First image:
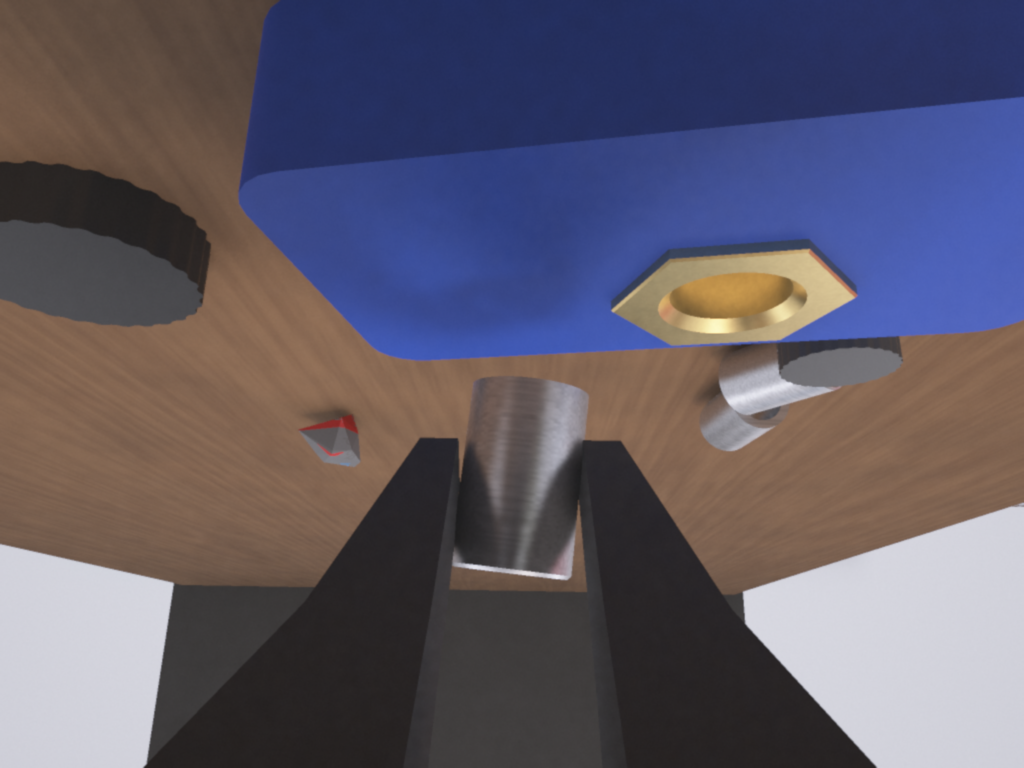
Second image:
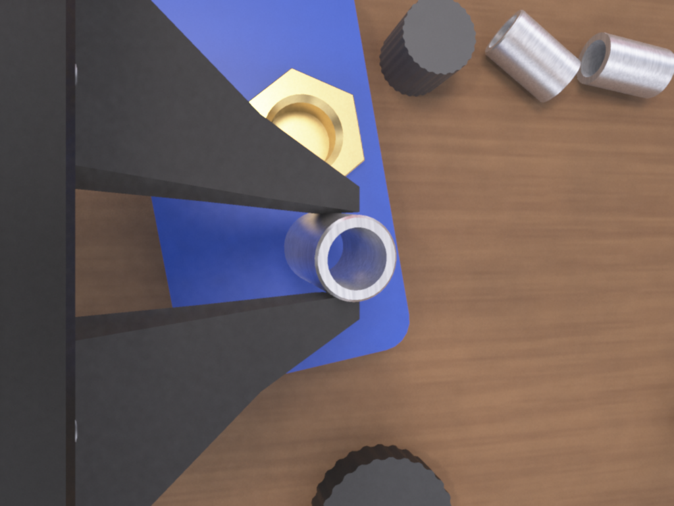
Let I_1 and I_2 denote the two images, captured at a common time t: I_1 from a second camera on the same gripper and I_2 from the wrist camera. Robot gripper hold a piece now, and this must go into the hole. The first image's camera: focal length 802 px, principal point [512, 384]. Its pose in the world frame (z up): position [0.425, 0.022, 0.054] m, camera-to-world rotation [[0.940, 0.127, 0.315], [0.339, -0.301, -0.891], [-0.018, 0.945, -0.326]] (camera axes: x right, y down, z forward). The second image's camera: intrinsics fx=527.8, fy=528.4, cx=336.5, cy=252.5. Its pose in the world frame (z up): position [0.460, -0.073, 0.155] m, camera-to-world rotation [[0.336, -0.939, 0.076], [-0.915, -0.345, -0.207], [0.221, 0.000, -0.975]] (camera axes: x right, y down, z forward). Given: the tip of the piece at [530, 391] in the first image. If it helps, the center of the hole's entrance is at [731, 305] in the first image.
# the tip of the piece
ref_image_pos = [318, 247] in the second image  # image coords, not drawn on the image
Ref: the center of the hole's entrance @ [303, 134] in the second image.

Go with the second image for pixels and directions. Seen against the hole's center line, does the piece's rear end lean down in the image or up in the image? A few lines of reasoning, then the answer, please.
Tip at [318, 247]
30 mm back along its center line: [357, 259]
If it were straight, that would be at [344, 245]
The difference has a component of 13.5 px down in the image
At about 4.49 px/mm, that's 13.5 / 4.49 = 3.0 mm
Its rear end leans asin(3.0 / 30) = 6° that way, so its tip points up in the image
So: Down

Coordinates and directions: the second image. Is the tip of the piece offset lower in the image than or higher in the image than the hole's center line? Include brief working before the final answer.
Tip at [318, 247], hole at [303, 134]
Gap along the axis ≈ 15.6 mm
Pushed straight in, it lands at [309, 247]
Its miss has a component of 112.7 px down in the image
Scale that way ≈ 3.27 px/mm
Offset = 112.7 / 3.27 = 34.5 mm
So: Lower
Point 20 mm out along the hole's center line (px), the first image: [739, 416]
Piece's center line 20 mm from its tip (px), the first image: [517, 509]
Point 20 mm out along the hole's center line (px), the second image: [315, 118]
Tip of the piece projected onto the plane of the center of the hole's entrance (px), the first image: [531, 306]
